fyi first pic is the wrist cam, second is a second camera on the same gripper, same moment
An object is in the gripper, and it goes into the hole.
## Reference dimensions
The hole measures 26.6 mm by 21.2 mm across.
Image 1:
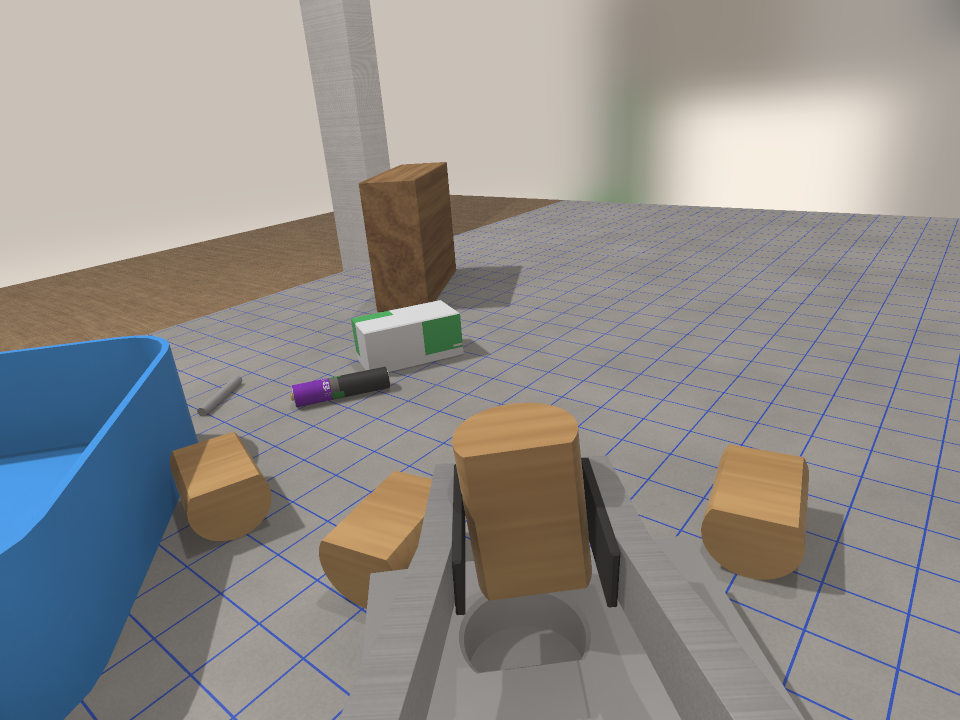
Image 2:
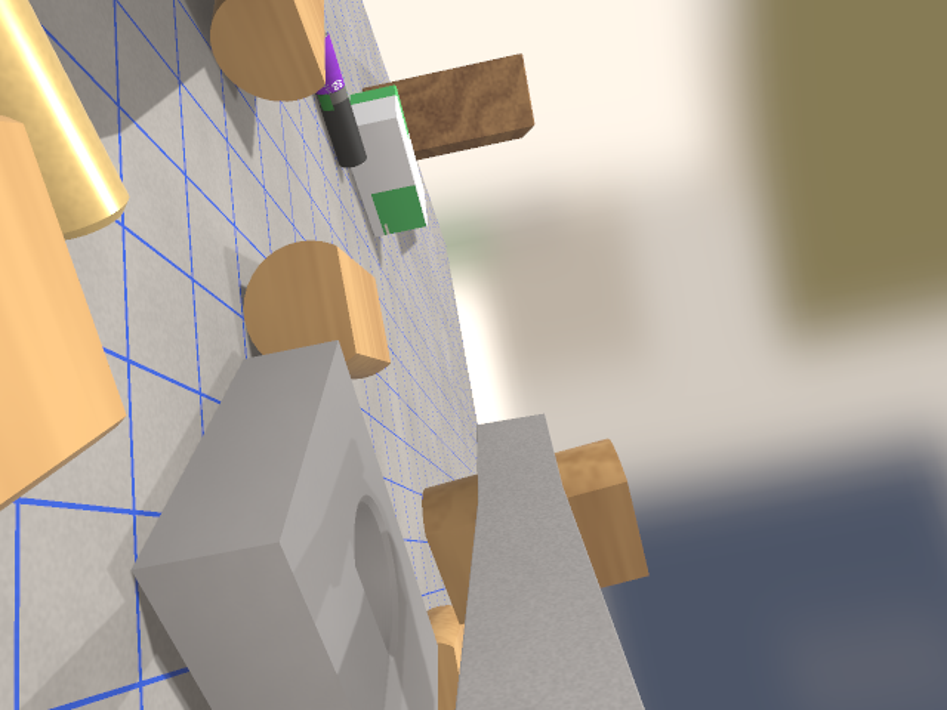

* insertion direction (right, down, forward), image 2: [-0.98, 0.19, 0.05]
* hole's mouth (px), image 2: x=378, y=576

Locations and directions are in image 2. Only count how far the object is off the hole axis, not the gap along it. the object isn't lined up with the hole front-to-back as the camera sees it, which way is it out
back, away from the camera

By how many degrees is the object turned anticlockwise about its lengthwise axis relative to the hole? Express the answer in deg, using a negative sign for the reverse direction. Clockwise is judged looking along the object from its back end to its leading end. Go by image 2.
-4
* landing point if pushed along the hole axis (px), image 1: x=535, y=607
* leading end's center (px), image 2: x=442, y=555
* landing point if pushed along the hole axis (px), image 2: x=386, y=565
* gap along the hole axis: 10.7 mm
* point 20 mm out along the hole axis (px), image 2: x=490, y=556
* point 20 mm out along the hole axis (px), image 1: x=520, y=559

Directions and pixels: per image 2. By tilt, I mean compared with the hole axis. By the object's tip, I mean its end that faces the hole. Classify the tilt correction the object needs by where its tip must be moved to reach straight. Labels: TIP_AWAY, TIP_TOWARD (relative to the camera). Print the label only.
TIP_TOWARD
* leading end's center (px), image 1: x=534, y=570

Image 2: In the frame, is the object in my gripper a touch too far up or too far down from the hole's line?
up
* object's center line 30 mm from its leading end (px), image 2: x=600, y=513
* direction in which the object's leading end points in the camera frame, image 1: [0.15, 0.92, 0.37]
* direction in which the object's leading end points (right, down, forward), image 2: [-0.96, 0.27, 0.06]

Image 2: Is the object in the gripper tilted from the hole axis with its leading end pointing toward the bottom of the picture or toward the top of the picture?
down

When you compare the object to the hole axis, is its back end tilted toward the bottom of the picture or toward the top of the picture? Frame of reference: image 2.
up
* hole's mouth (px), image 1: x=524, y=632
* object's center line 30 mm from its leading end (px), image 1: x=517, y=453

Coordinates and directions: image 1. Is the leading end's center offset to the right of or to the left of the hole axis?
right
